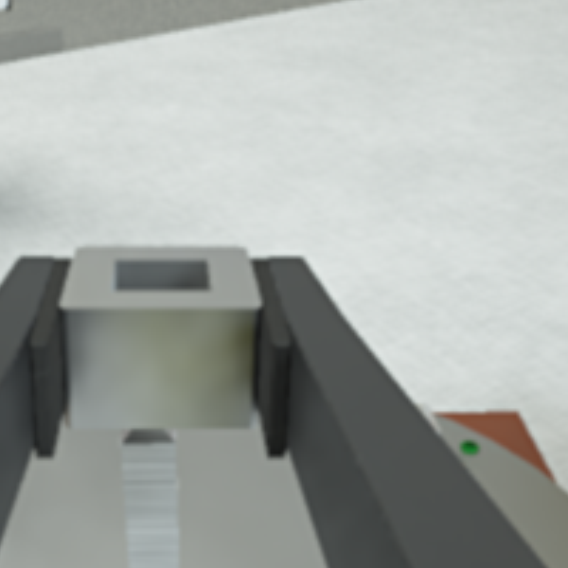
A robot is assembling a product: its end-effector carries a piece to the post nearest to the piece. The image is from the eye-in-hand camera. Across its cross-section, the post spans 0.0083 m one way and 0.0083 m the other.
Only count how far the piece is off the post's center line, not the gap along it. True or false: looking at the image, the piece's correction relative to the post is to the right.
False

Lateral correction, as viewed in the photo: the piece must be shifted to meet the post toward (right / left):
Left

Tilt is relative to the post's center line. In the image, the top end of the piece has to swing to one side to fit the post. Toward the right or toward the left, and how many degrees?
Toward the left, 1.9°

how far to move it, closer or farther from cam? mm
farther, 2 mm

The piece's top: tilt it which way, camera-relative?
Toward the camera.
